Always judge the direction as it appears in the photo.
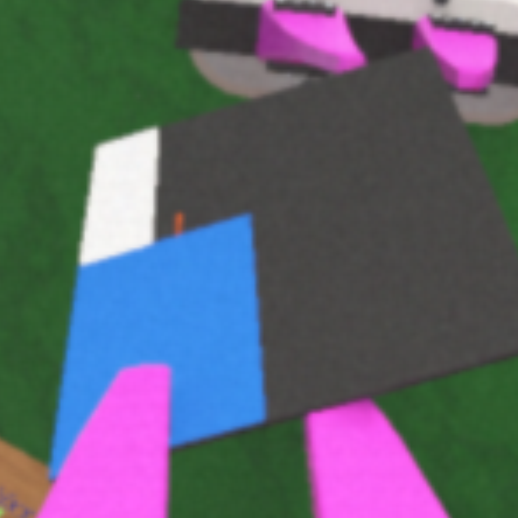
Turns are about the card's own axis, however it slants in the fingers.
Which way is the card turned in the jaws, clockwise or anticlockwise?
anticlockwise

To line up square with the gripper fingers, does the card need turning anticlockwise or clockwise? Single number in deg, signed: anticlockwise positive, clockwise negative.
-19
